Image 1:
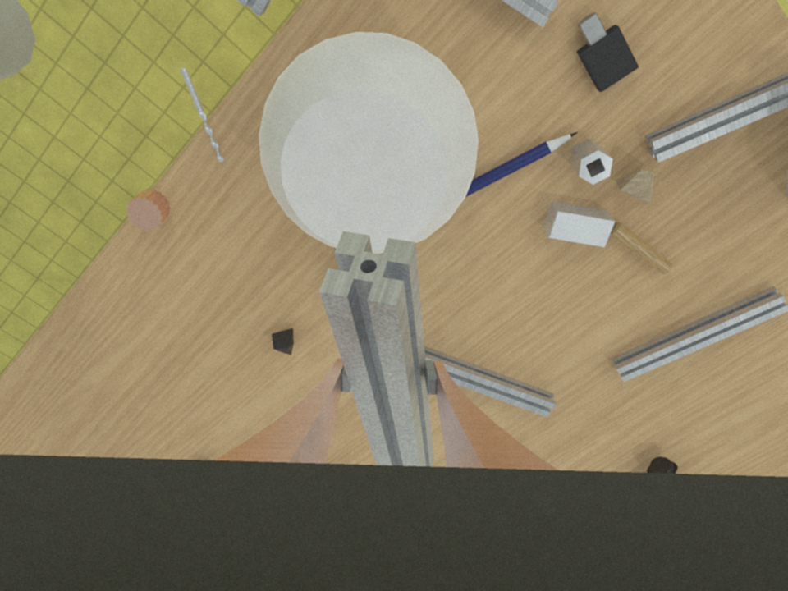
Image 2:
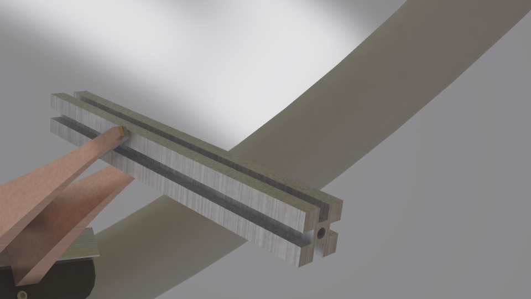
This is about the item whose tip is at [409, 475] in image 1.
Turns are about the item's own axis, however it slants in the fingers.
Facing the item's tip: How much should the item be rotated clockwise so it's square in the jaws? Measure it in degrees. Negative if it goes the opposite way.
13
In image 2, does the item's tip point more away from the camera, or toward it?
toward
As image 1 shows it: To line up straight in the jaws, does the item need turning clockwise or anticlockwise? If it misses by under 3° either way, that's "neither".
anticlockwise
